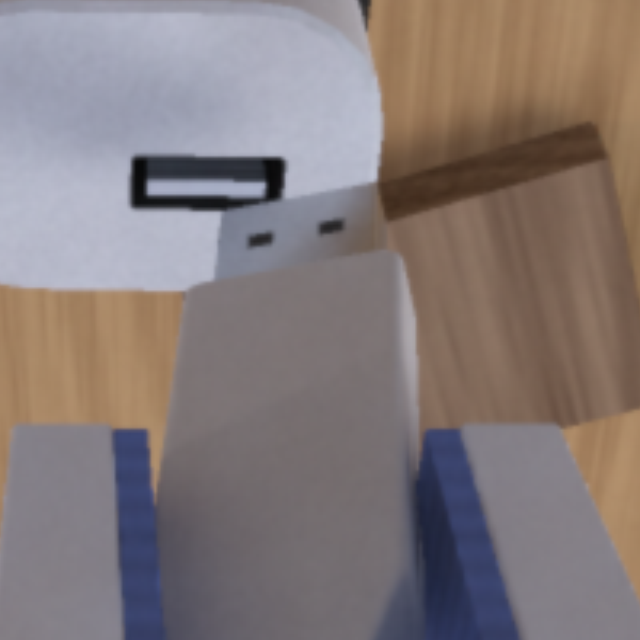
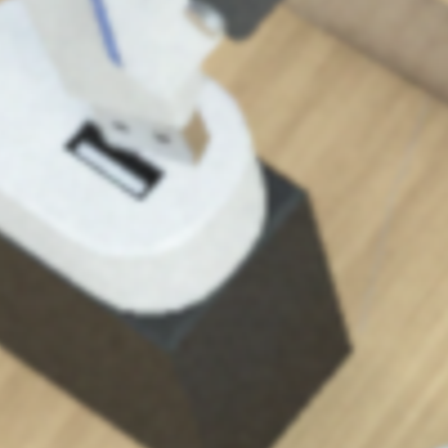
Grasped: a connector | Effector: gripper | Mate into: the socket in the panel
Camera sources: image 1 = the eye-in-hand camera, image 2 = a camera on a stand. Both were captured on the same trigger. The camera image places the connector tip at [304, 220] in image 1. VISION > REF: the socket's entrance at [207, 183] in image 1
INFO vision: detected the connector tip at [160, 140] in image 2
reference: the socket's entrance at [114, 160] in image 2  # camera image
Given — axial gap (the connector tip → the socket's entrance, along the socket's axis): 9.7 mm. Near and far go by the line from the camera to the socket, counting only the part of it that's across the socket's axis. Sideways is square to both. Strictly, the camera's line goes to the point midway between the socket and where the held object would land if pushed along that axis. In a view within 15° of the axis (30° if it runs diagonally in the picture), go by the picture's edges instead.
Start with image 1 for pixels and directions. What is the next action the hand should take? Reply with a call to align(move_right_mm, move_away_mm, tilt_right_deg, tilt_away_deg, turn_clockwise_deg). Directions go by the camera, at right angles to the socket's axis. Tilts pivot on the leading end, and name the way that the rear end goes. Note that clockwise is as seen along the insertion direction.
align(-7.2, 1.2, 6, 1, 17)
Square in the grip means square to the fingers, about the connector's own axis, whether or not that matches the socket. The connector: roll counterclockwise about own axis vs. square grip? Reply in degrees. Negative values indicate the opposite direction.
+17
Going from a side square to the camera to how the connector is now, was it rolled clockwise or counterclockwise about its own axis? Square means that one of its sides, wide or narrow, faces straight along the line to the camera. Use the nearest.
counterclockwise
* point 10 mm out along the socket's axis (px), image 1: [212, 248]
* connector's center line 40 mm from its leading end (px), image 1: [285, 555]
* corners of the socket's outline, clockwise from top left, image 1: [131, 155], [287, 157], [281, 211], [129, 209]
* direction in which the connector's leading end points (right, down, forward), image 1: [0.15, -0.62, 0.77]
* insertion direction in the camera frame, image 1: [0.04, -0.63, 0.78]
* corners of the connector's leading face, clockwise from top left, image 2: [121, 112], [213, 137], [198, 169], [106, 143]
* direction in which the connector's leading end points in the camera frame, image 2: [0.05, 0.39, 0.92]
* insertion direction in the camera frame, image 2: [-0.03, 0.33, 0.94]
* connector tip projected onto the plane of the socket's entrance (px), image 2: [172, 176]
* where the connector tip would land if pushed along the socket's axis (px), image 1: [294, 158]
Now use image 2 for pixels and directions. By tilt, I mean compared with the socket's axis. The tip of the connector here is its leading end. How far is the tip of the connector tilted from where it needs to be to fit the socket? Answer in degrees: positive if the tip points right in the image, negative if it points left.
+3°
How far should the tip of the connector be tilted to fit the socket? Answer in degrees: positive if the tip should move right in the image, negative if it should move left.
-3°
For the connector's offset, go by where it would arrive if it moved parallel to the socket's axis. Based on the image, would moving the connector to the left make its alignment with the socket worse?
No
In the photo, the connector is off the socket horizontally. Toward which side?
The right side
